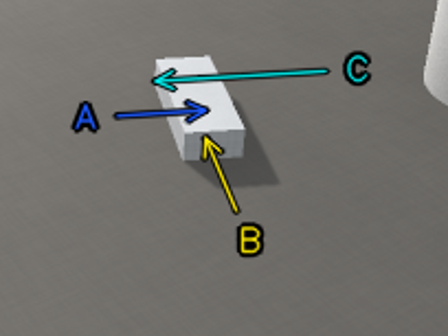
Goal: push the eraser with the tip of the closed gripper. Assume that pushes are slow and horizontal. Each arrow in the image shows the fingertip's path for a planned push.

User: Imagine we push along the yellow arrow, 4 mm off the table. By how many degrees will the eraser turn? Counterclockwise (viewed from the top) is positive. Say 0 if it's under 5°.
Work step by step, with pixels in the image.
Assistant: The push goes from (236, 211) to (205, 138).
In the image, it goes mostly up.
The center of mass is at (196, 105).
The push's line passes through the center of mass.
Pushing up, through the center of mass, slides it with almost no turn.
Answer: 0
